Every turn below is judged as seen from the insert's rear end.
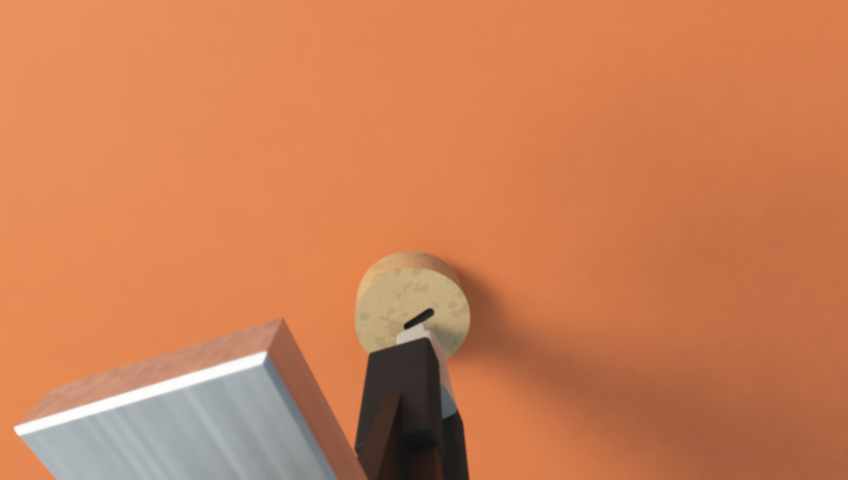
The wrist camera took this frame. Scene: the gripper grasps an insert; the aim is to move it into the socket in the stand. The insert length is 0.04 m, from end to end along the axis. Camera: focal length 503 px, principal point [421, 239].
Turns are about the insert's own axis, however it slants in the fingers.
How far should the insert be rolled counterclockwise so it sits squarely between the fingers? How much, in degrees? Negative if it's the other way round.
-8.0
